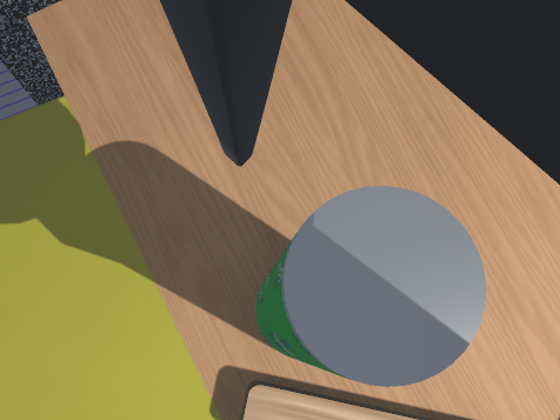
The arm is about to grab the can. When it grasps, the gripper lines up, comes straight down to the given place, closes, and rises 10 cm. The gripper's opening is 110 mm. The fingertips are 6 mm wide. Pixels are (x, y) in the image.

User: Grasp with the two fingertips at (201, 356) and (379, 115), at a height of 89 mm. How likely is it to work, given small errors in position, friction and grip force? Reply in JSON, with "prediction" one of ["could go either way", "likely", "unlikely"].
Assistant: {"prediction": "unlikely"}
